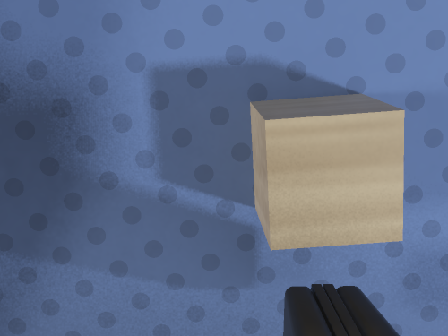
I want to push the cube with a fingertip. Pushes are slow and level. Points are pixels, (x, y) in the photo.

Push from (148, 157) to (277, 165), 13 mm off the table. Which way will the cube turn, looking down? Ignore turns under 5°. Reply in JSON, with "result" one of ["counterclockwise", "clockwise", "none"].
{"result": "none"}

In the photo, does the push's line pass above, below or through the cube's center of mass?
Through it

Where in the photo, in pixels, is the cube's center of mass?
(319, 165)

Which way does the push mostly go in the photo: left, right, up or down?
right
